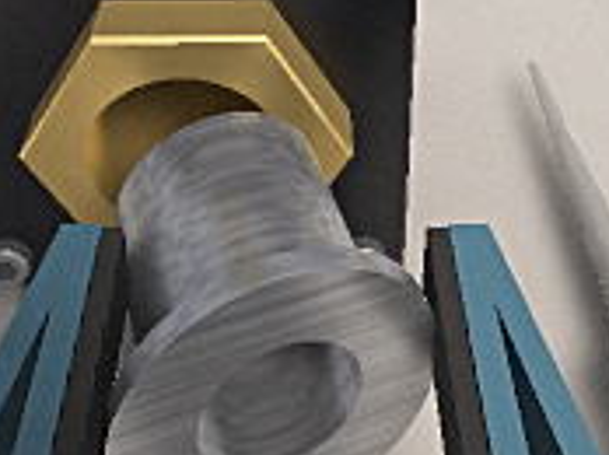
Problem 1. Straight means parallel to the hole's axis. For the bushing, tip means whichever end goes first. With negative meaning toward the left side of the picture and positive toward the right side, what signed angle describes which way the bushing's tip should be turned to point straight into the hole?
+18°
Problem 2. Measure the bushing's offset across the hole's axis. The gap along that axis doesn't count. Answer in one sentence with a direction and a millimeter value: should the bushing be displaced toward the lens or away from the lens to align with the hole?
It should be displaced 1.6 mm away from the lens.
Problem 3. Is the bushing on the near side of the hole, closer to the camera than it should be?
Yes
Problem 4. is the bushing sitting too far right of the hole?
yes
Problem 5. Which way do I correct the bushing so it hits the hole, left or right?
left
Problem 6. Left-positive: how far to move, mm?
3.9 mm
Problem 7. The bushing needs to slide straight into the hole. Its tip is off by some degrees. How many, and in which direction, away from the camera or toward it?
3 degrees, away from the camera.
